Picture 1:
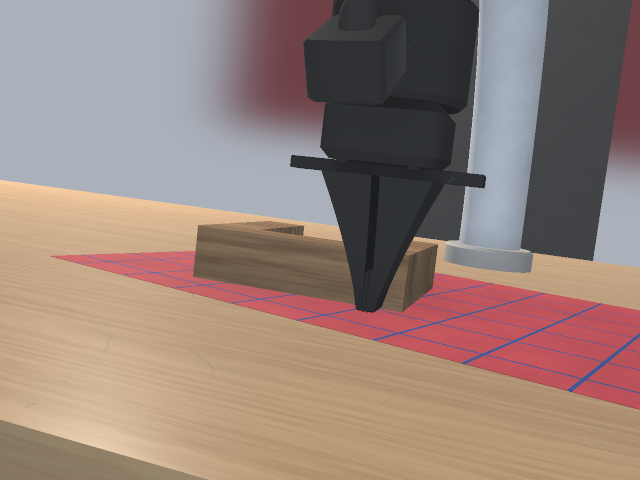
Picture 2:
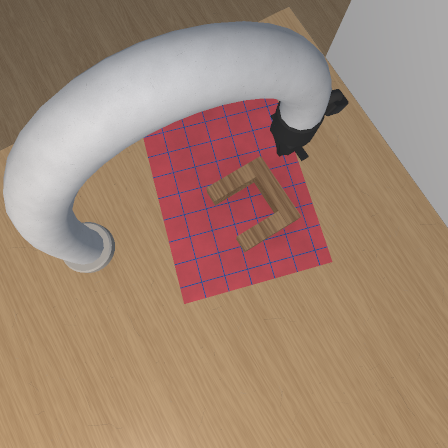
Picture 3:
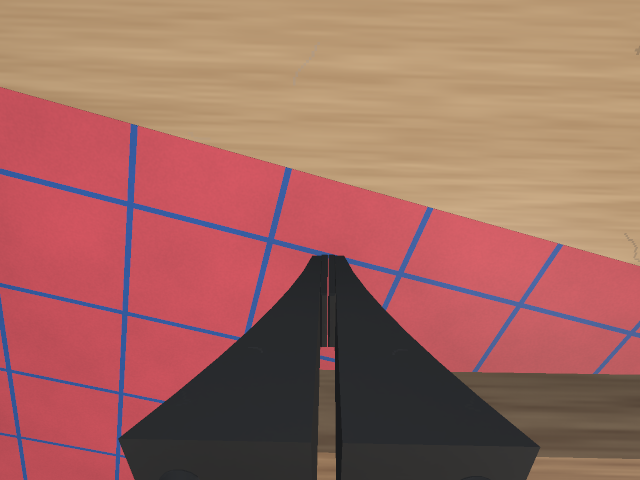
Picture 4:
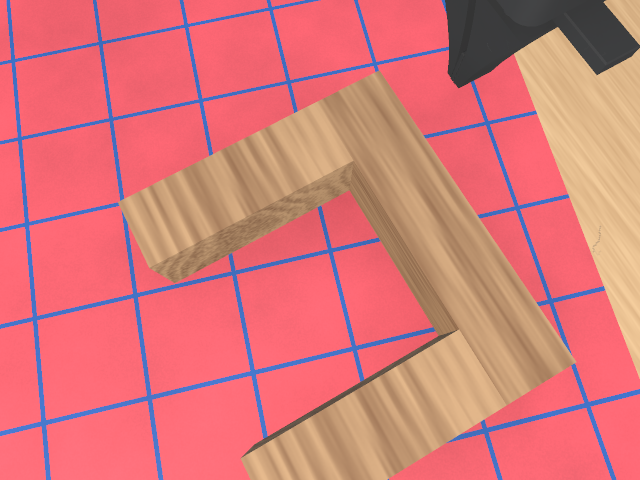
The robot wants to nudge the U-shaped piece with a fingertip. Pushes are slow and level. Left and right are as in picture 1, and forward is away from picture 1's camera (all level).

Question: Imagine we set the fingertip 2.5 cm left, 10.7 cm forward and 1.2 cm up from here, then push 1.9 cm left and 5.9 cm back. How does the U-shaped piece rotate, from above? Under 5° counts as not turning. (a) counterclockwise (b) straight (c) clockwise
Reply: b
